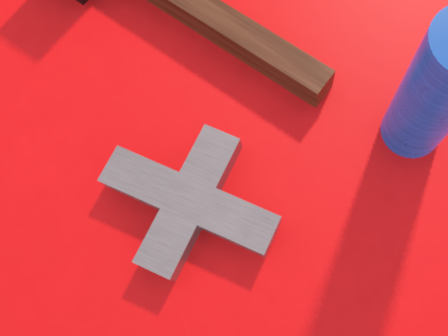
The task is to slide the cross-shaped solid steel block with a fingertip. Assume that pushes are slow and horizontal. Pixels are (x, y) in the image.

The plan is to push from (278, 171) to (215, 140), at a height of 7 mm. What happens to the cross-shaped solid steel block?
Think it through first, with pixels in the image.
In the image, it goes mostly left.
The center of mass is at (190, 201).
The push's line passes above the center of mass.
Pushing left, above the center of mass, turns it counterclockwise.
Answer: It slides, and turns counterclockwise by about 20° (seen from above).
